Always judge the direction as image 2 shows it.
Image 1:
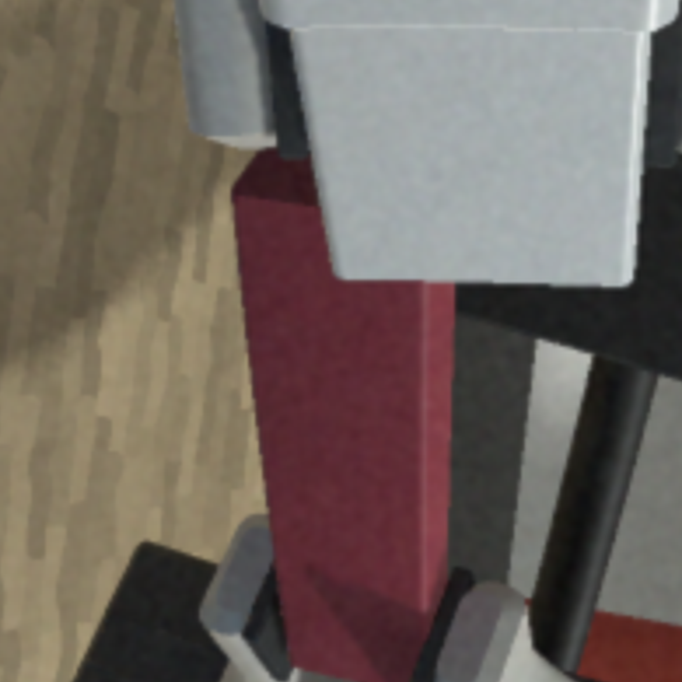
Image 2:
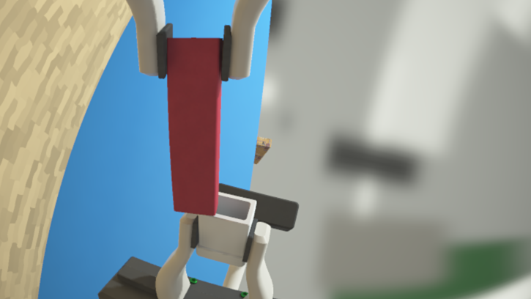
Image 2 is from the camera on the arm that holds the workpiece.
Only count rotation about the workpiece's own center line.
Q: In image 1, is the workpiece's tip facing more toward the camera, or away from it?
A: Toward
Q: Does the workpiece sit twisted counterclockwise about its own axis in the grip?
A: No
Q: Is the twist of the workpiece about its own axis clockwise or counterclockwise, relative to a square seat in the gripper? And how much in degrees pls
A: Clockwise, 7°
